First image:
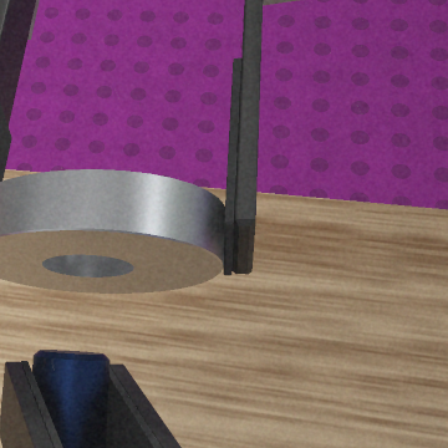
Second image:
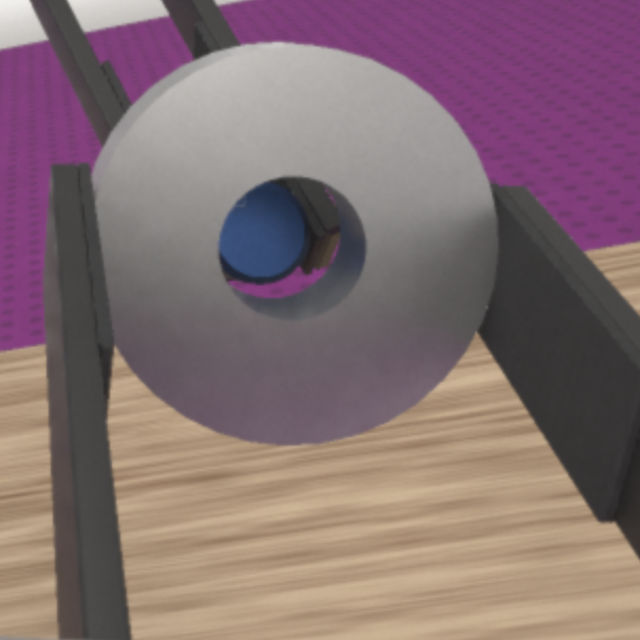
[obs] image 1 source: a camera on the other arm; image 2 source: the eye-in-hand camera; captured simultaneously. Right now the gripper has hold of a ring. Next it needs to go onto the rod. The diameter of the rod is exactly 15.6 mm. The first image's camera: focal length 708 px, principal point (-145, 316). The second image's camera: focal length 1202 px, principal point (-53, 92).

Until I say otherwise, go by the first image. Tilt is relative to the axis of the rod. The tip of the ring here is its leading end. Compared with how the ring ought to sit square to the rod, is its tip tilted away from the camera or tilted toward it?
Toward it
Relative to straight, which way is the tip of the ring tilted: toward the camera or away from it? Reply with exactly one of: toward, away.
toward
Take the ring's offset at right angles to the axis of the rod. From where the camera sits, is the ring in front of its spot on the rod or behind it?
in front
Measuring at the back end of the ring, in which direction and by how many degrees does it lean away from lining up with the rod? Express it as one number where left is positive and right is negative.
-2°
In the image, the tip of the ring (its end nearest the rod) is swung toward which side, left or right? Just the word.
left
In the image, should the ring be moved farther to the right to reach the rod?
No
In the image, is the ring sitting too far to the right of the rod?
Yes
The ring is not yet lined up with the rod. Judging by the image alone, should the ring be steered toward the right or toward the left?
Toward the left
